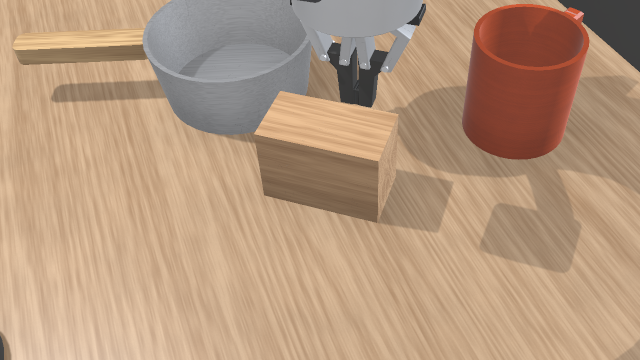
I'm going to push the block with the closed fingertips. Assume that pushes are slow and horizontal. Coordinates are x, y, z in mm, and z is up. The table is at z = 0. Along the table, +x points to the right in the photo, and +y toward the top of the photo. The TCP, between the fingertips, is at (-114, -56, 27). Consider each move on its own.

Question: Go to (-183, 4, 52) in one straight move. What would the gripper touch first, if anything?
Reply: The pan

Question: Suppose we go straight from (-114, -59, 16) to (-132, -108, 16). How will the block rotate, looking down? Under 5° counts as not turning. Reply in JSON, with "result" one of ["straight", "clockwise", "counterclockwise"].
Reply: {"result": "straight"}

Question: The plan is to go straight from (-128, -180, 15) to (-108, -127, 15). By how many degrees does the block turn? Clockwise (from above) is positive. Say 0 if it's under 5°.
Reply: -21
